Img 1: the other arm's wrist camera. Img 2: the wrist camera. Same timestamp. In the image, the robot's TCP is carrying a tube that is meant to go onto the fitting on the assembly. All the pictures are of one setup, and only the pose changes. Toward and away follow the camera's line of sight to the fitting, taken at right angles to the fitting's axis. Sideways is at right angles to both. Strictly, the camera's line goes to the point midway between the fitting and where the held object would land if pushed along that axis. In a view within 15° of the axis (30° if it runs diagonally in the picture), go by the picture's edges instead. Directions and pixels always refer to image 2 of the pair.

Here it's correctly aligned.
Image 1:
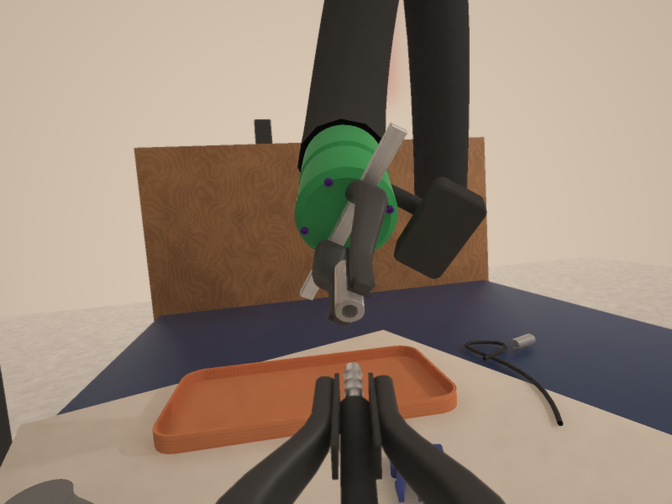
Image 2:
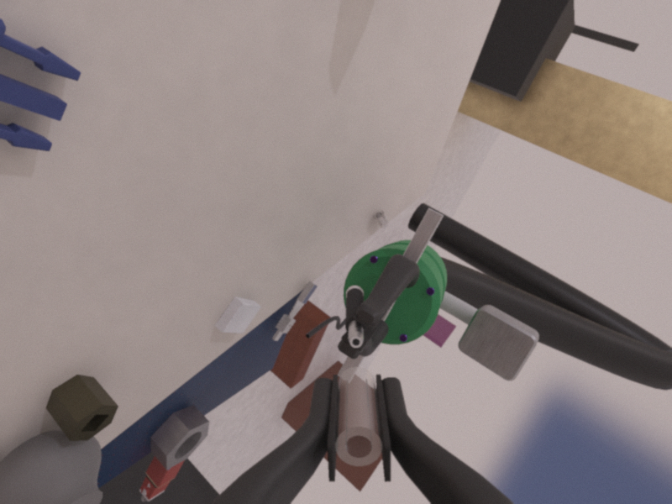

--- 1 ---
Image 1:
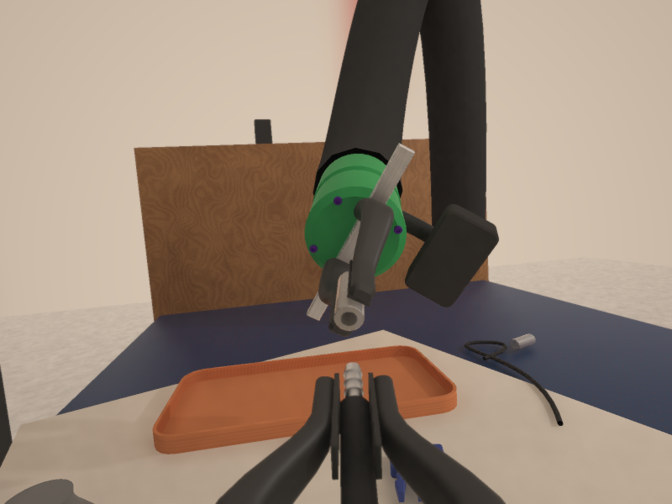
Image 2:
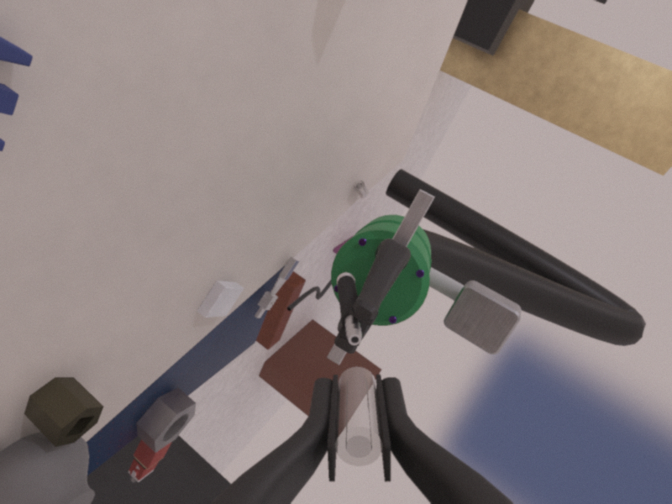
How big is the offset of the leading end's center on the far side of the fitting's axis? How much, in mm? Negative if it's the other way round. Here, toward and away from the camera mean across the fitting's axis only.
0
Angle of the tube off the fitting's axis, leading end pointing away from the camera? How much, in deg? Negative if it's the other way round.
6.8
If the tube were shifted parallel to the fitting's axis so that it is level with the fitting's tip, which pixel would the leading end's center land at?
(351, 339)
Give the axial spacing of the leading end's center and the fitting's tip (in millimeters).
26

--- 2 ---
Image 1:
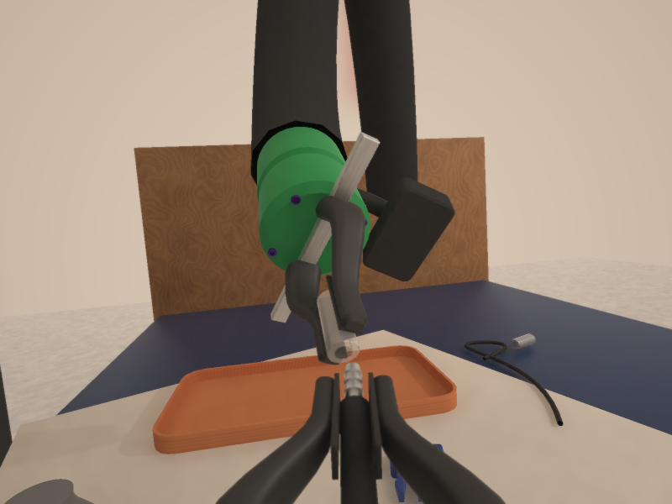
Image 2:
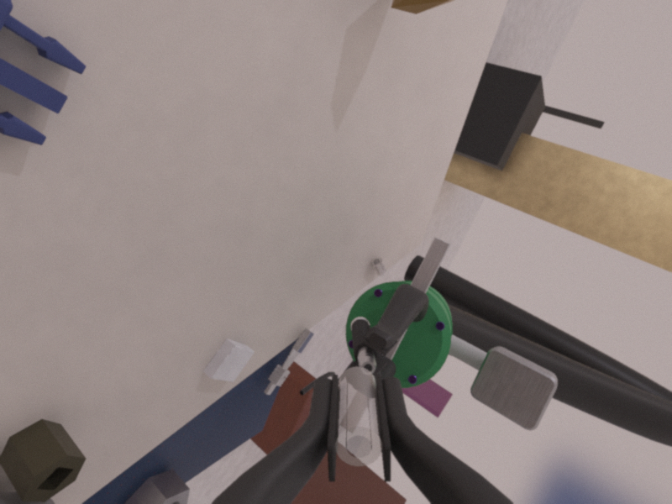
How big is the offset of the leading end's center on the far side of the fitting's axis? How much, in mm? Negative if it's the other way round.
1
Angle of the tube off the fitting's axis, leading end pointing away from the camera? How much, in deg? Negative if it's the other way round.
-9.6
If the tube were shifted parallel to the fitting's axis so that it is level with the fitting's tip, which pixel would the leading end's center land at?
(356, 371)
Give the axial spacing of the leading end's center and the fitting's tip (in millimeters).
10

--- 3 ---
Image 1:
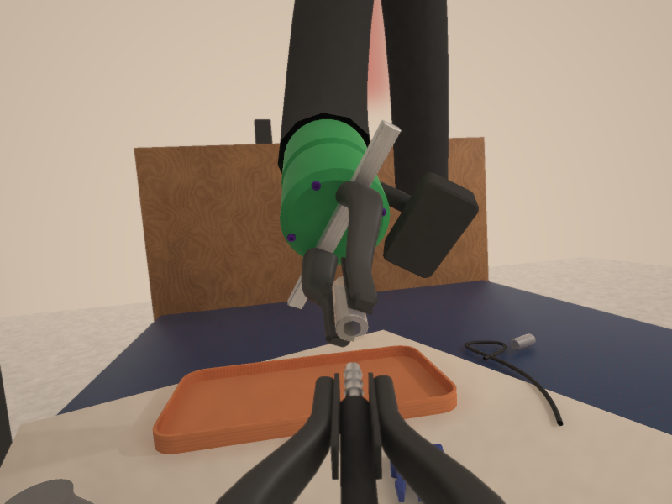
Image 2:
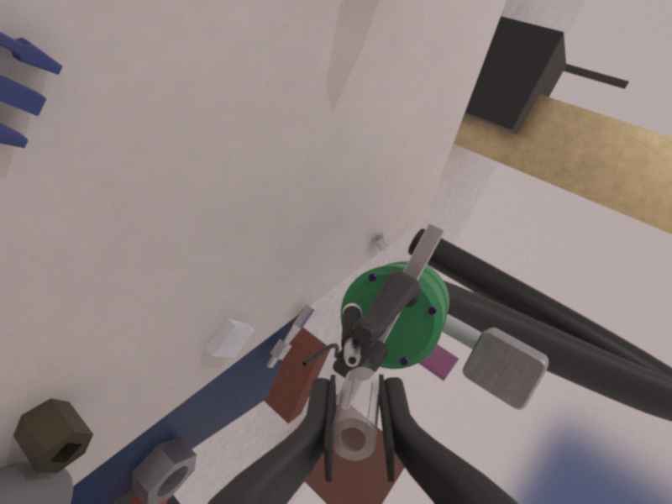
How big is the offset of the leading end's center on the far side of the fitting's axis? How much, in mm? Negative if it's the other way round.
1
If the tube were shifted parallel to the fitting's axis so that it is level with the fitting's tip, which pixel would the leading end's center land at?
(361, 363)
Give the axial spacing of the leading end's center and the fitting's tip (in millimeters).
15

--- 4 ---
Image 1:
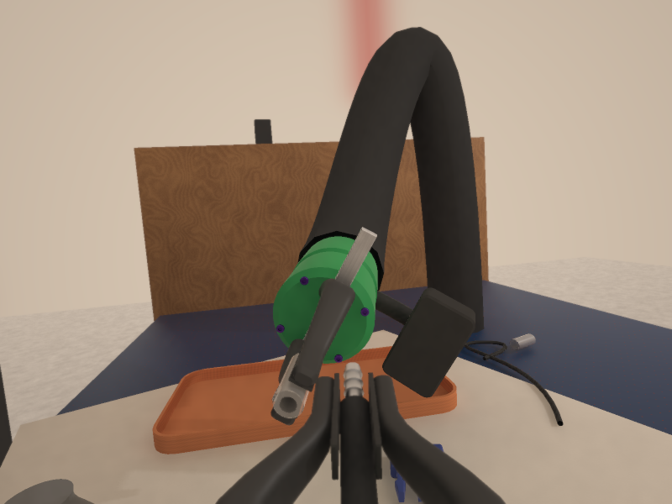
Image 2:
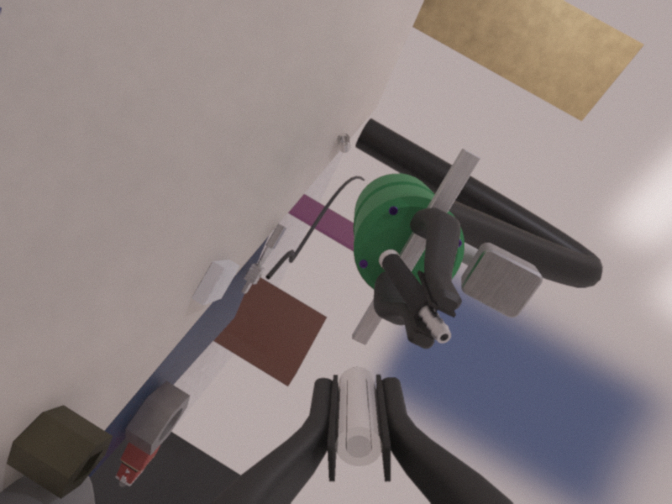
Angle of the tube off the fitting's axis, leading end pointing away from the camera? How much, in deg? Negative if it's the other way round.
18.8
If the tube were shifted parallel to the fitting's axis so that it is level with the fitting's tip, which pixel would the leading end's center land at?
(355, 377)
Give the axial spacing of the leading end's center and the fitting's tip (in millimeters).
2
